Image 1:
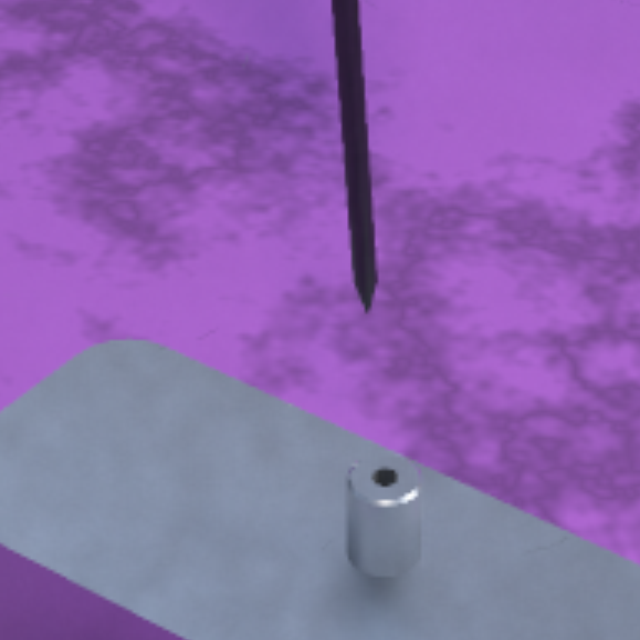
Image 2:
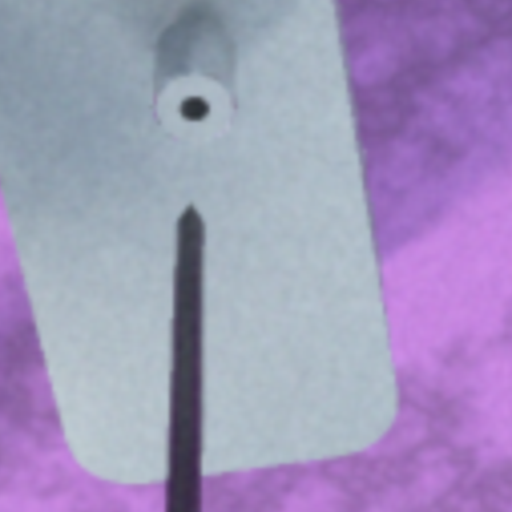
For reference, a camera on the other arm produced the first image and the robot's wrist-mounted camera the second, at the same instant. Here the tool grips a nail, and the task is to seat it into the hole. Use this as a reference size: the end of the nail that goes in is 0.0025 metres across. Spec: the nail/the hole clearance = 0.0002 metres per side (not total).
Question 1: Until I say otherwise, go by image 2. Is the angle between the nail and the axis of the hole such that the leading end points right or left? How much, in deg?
0°

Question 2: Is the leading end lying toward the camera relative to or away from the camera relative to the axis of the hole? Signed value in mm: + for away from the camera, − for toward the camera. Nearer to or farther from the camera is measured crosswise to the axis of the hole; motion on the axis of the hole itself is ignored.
-2.6

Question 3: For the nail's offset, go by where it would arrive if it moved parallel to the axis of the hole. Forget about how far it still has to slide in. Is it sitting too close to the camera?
Yes

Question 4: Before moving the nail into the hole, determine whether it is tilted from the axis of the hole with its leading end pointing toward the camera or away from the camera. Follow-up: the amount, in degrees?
Away, 5°

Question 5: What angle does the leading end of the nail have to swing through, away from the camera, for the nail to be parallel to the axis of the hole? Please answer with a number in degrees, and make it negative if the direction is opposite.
-5

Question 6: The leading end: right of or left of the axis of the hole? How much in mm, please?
Left, 0.1 mm

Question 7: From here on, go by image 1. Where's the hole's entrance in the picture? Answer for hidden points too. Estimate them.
(384, 477)

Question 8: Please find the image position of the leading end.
(367, 311)

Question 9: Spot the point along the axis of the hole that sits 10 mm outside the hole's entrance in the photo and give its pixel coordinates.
(385, 407)

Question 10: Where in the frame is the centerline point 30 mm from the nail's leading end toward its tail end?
(347, 37)

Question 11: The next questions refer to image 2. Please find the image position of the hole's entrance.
(194, 108)

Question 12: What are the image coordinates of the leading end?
(190, 205)

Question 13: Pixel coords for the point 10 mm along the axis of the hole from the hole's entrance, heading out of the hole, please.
(193, 163)

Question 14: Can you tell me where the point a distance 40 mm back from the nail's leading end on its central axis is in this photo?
(184, 477)

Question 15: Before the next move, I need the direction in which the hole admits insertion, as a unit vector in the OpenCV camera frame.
[-0.02, -0.44, 0.90]

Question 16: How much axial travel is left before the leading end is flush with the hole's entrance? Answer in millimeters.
21.2 mm

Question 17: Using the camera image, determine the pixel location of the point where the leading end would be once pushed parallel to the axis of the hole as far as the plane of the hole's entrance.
(193, 85)

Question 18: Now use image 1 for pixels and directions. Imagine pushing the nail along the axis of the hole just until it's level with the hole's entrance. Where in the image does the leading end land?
(367, 466)
